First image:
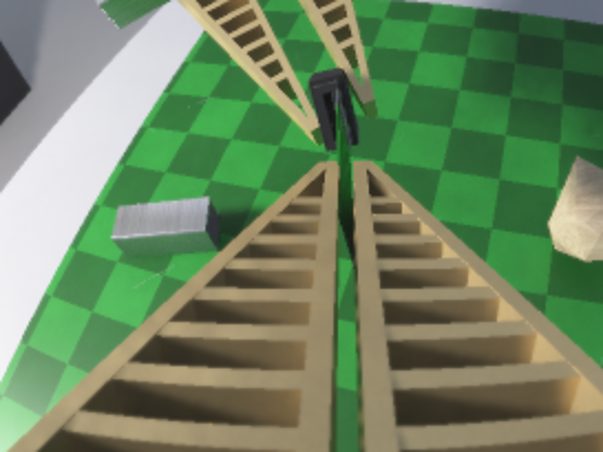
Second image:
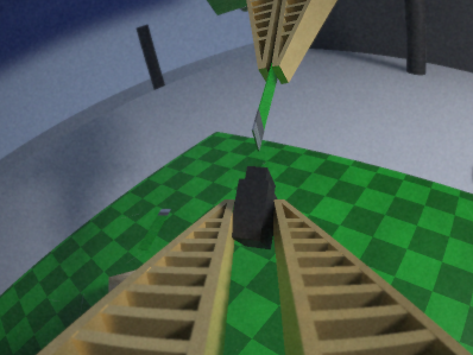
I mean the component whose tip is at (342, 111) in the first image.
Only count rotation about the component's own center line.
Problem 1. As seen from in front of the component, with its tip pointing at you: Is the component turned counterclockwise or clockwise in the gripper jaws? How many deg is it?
13.3 degrees clockwise
